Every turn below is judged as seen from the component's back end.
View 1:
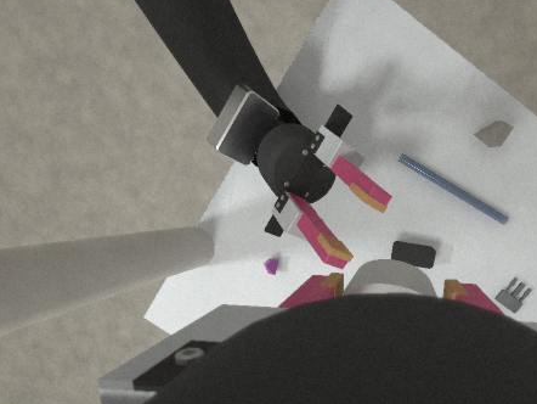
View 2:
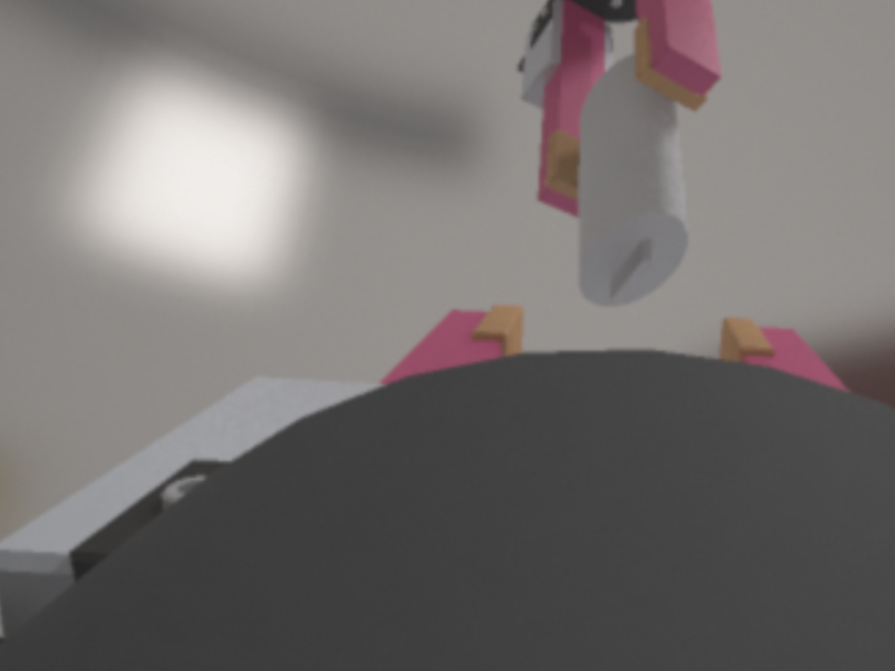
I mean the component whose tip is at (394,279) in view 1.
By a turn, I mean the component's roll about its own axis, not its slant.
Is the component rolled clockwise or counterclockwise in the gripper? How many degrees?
Clockwise, 10°
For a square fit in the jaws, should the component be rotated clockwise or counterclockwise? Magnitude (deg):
Counterclockwise, 10°
